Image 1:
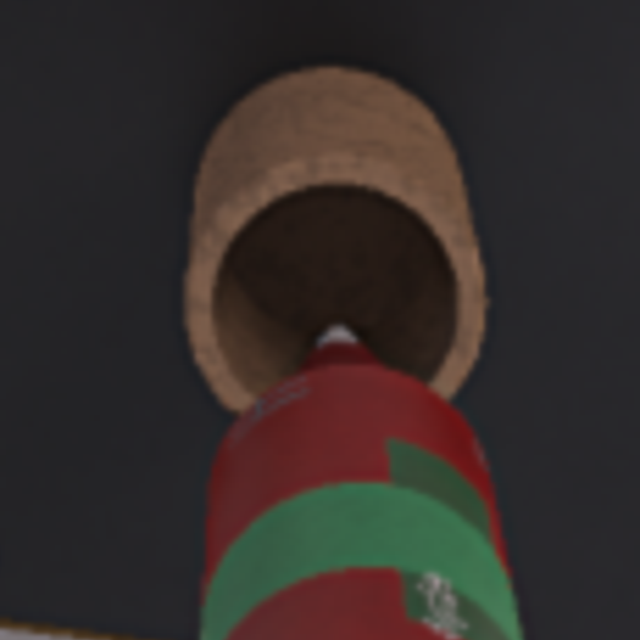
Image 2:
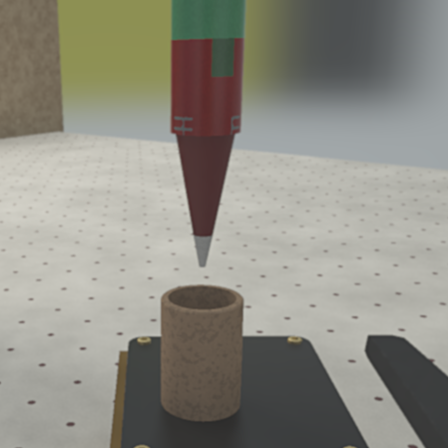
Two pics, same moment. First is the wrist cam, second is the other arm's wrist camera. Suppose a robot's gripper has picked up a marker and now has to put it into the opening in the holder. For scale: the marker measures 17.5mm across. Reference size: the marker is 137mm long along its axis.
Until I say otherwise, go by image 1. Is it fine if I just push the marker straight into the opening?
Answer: Yes. It's lined up and straight, so push it straight in.
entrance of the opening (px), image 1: [335, 307]
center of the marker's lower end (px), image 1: [337, 340]
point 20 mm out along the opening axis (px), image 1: [340, 387]
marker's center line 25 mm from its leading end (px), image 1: [345, 451]
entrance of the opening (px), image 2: [202, 297]
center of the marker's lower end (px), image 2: [202, 266]
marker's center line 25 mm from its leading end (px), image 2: [204, 172]
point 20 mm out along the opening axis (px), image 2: [203, 225]
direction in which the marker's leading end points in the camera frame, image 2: [0.02, 0.95, 0.32]
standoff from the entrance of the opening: 0.0088 m
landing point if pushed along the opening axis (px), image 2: [201, 297]
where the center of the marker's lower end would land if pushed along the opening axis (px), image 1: [335, 306]
